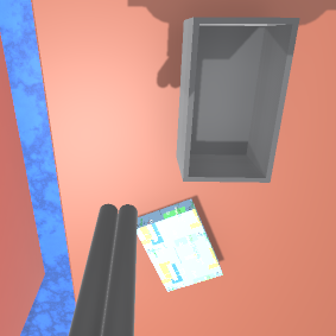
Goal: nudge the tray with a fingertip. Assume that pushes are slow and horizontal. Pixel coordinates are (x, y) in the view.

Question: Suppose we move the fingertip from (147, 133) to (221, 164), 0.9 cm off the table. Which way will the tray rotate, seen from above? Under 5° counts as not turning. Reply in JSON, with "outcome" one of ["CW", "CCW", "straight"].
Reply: {"outcome": "CCW"}
